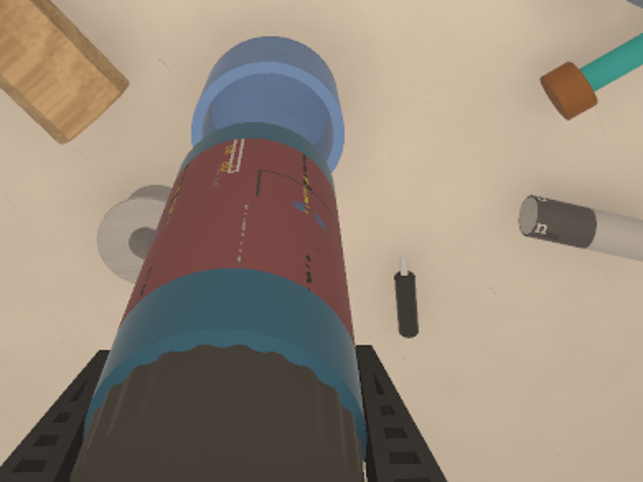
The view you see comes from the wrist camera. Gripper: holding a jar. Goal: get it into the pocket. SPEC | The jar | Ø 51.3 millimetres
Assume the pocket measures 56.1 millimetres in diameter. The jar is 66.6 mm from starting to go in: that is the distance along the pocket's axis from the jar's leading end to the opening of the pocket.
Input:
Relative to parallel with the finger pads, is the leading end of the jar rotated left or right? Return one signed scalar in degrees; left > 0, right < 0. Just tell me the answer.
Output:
0

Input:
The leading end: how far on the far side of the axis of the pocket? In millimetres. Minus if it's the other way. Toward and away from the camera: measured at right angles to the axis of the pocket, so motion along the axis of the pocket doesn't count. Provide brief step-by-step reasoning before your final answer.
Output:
Leading end at (255, 193), pocket at (268, 135)
Gap along the axis ≈ 66.6 mm
Pushed straight in, it lands at (264, 118)
Its miss has a component of 17.1 px closer to the camera
Scale that way ≈ 2.19 px/mm
Offset = 17.1 / 2.19 = 7.8 mm
Final answer: -7.8

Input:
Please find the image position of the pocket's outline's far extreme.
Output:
(261, 194)

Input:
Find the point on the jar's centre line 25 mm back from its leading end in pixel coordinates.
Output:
(250, 234)

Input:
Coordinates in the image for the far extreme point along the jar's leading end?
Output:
(249, 256)

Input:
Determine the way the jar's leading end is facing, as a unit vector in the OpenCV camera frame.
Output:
[-0.02, -0.32, 0.95]
